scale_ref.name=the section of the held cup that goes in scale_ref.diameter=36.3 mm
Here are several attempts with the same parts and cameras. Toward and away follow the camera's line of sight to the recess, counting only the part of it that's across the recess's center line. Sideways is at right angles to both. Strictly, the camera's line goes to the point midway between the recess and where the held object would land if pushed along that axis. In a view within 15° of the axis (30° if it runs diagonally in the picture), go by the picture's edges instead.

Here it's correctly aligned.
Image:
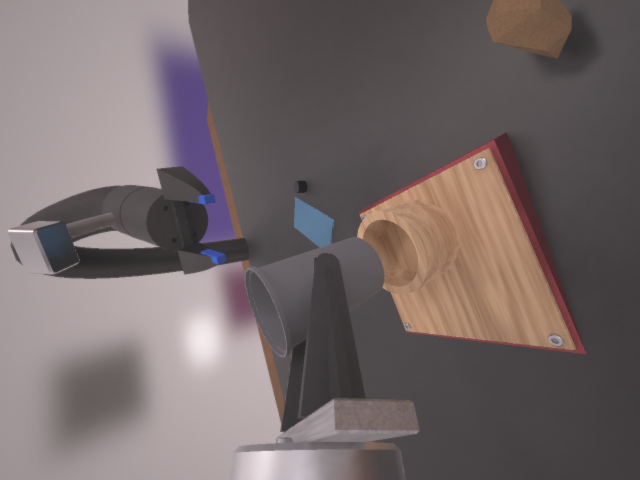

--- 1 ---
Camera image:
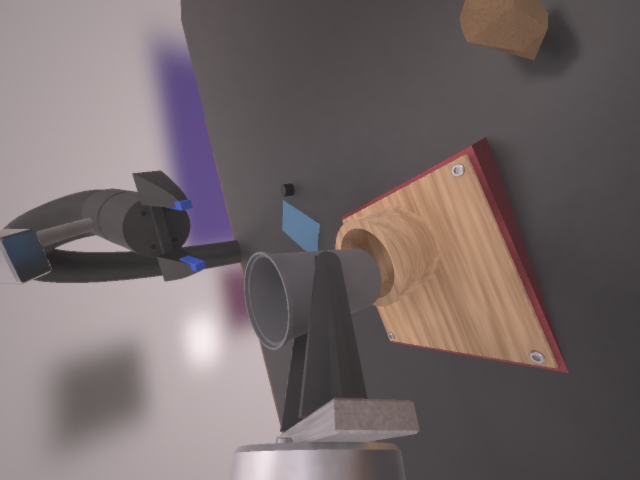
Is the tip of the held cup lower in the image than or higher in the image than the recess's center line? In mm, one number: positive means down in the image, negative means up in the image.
5.7

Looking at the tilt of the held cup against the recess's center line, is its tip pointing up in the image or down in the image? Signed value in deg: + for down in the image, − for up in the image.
9

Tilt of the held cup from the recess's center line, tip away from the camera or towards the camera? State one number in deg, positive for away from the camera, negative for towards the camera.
11

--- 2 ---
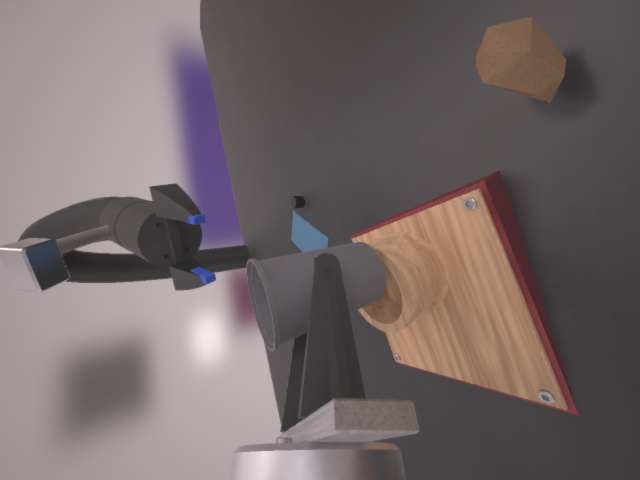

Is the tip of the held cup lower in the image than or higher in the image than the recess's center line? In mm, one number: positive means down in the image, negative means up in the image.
-11.3

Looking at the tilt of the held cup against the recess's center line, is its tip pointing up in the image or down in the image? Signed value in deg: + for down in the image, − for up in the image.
5

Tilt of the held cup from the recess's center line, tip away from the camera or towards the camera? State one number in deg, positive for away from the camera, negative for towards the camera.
-2

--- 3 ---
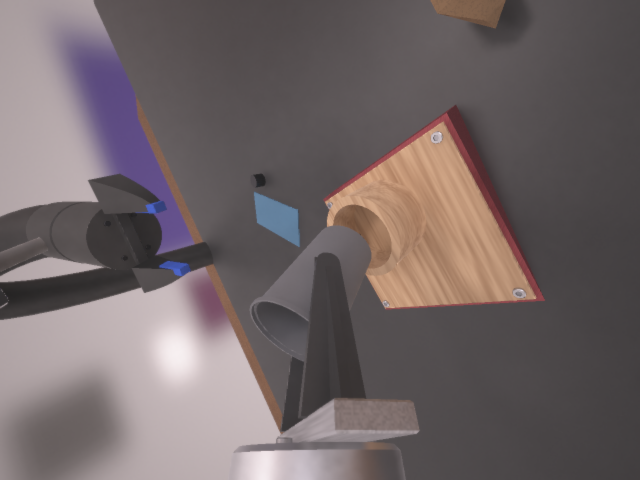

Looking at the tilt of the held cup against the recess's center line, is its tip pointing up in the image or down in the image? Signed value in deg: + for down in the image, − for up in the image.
-15

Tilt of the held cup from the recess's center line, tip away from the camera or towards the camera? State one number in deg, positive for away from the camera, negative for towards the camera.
6
